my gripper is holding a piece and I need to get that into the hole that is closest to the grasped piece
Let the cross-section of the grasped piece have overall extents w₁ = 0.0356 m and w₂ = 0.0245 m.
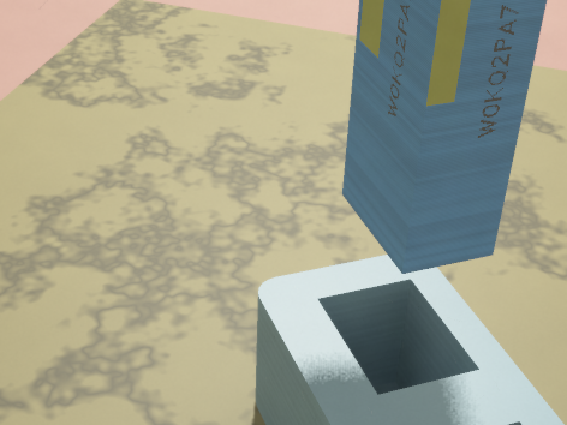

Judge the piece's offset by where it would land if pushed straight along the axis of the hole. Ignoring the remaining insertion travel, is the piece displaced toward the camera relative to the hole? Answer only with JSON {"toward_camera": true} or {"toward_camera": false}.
{"toward_camera": true}
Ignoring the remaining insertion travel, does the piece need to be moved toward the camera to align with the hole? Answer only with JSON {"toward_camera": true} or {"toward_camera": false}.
{"toward_camera": false}
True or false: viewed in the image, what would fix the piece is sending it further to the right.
False
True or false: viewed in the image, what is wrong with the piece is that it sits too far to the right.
True
